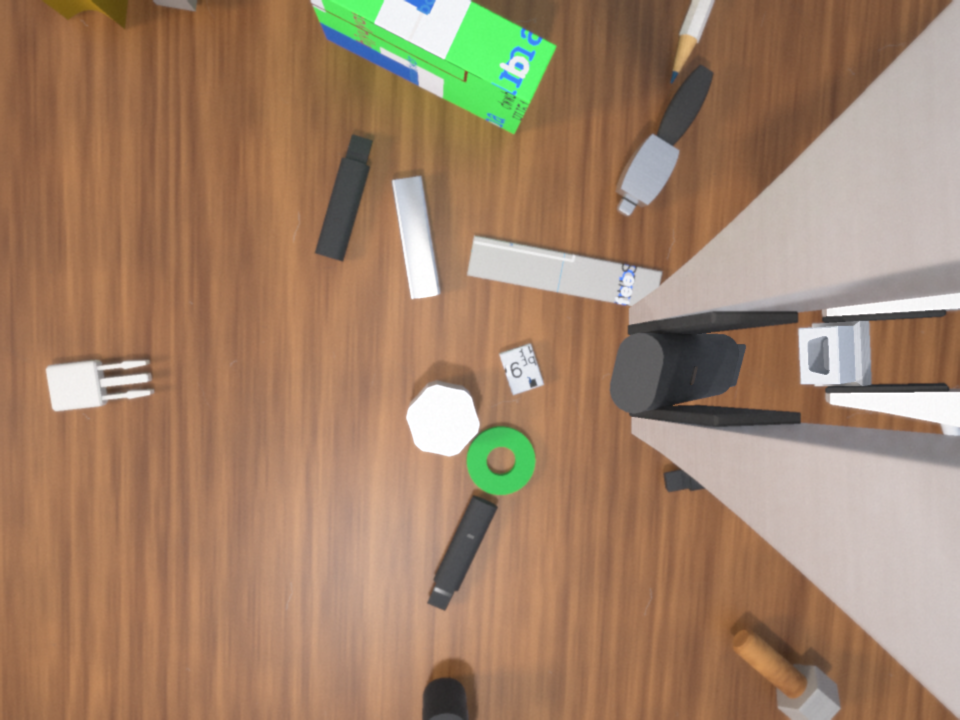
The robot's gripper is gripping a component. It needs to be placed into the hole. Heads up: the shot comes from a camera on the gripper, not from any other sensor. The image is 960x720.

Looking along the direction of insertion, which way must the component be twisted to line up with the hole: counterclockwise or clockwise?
counterclockwise
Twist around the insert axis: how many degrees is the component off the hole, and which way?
16°, clockwise
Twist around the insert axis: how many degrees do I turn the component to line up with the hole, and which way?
16°, counterclockwise
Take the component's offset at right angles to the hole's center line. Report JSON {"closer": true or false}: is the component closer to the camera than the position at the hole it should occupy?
{"closer": true}
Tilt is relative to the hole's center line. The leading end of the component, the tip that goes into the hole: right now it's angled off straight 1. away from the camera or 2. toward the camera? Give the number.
1
